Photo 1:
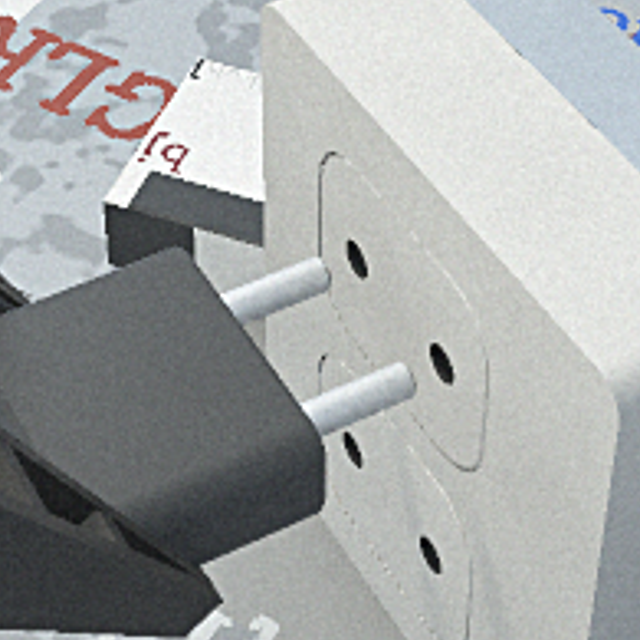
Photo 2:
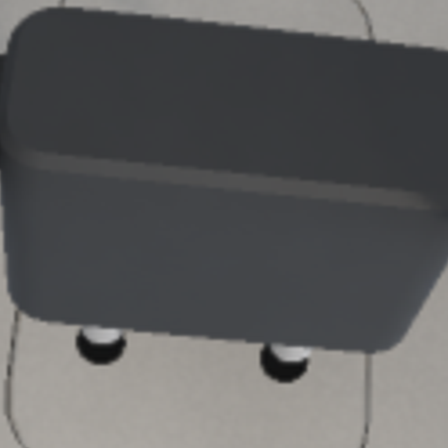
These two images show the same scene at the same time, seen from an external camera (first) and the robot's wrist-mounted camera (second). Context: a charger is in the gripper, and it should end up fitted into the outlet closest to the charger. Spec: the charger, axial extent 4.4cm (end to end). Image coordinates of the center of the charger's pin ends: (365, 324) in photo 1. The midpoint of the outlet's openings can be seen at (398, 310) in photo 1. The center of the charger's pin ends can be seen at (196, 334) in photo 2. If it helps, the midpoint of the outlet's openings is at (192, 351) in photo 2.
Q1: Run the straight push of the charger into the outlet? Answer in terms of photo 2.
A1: Yes. It's lined up and straight, so slide it straight in.
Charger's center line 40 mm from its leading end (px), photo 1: (56, 453)
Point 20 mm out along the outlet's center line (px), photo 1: (249, 372)
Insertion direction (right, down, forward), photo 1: [0.90, -0.32, 0.30]
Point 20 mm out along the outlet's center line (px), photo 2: (212, 269)
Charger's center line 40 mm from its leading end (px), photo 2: (245, 131)
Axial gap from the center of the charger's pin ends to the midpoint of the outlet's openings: 4.5 mm
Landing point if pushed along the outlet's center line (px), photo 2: (192, 351)
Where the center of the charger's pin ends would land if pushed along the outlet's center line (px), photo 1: (398, 310)
